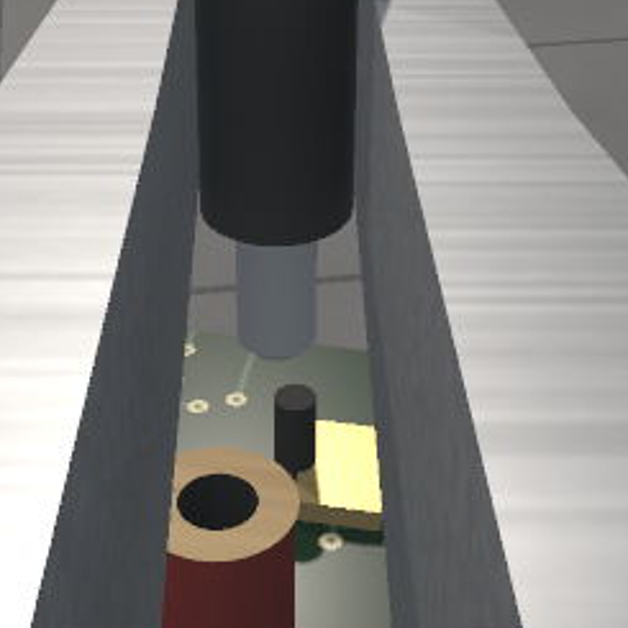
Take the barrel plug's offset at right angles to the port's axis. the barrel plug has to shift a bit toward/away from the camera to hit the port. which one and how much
toward, 3.6 mm
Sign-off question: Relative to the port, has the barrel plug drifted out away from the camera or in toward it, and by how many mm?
Out away from the camera, 3.6 mm
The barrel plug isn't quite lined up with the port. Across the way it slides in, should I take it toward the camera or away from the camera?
toward
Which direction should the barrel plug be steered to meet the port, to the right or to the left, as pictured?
It should be steered to the left.
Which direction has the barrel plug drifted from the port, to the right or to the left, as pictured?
It has drifted to the right.
